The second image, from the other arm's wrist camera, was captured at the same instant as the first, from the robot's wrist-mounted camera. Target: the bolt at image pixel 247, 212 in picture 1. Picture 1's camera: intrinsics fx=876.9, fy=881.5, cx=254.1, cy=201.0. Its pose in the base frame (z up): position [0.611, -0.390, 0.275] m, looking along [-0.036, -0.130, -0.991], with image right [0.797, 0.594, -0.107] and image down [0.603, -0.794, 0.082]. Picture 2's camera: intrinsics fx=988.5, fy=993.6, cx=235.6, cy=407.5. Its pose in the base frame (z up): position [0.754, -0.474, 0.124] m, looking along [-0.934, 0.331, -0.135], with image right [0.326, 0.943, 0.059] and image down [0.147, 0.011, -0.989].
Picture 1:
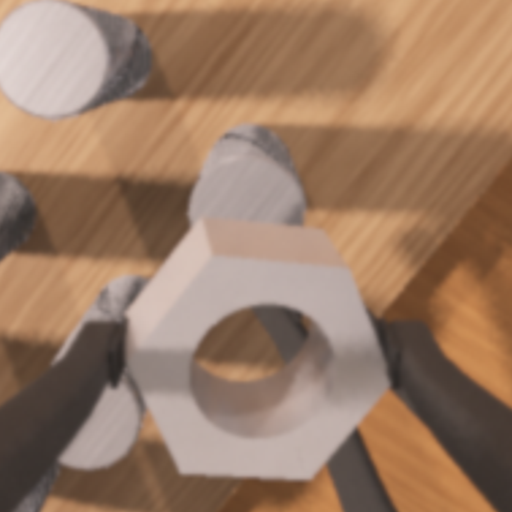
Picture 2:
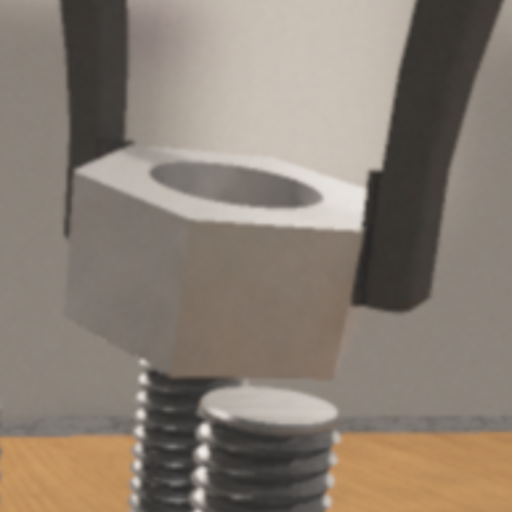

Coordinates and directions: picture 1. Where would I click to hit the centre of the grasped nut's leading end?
[247, 321]

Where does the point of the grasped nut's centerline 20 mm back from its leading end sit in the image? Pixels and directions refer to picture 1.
[262, 371]

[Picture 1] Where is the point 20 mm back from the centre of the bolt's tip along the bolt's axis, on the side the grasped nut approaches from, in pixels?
[246, 233]

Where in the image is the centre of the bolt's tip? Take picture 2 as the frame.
[271, 404]

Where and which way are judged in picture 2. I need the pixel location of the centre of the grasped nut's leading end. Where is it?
[216, 323]

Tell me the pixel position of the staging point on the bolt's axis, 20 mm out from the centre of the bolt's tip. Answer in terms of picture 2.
[284, 282]

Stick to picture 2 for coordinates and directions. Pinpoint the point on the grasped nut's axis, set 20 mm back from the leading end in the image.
[236, 186]

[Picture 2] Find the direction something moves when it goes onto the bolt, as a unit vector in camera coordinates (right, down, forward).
[-0.10, 0.96, 0.26]

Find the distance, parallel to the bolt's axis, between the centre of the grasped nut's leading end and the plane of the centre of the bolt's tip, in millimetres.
15 mm

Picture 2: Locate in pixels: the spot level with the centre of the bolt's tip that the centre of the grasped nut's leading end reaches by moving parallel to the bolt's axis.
[207, 423]

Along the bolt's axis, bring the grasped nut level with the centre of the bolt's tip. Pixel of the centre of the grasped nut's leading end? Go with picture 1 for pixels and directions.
[247, 298]

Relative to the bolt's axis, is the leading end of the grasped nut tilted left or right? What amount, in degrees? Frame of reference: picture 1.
left, 8 degrees

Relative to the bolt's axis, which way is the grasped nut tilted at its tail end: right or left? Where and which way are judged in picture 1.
right

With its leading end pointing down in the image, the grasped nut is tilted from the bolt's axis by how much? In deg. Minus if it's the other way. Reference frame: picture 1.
-7

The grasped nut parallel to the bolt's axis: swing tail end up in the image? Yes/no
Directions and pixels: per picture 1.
yes

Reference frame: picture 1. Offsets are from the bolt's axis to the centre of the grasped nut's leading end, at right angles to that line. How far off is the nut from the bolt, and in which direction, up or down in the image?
18 mm down

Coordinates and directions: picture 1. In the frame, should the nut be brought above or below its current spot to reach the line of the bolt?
Above

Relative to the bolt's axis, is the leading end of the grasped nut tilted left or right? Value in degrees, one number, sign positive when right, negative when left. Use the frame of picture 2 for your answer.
-3

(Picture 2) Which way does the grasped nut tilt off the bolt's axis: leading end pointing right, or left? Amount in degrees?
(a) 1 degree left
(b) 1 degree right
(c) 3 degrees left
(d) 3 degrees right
c

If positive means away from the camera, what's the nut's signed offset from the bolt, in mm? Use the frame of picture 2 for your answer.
-15 mm

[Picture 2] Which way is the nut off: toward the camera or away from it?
Toward the camera, 15 mm.
